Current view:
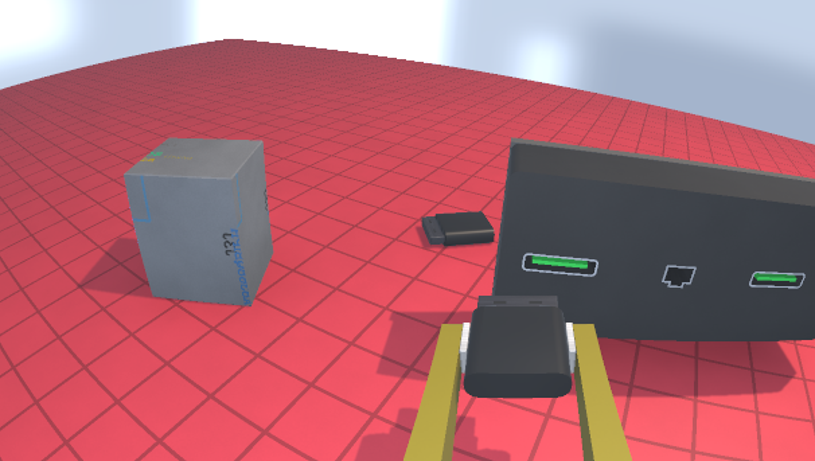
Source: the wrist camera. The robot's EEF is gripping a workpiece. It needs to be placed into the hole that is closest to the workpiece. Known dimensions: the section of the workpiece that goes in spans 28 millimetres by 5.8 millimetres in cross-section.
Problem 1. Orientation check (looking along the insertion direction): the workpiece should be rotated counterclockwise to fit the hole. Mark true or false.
False

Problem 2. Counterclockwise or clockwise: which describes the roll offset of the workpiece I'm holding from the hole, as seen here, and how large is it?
Counterclockwise, 7°.

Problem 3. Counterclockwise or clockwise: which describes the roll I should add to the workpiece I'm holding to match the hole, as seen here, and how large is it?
Clockwise, 7°.

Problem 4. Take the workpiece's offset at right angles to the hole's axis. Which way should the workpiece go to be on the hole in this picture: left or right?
right

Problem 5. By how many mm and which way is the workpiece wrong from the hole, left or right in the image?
17 mm left
